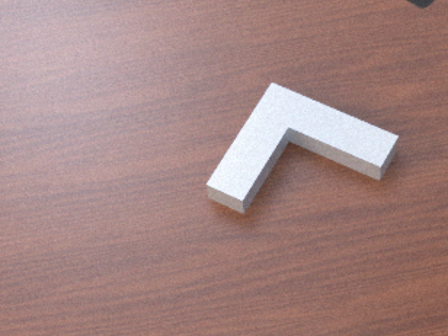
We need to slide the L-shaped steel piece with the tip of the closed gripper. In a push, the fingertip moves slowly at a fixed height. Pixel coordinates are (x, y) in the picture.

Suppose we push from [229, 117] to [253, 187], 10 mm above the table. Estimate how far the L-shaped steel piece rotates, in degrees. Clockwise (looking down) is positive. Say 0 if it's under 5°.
-28
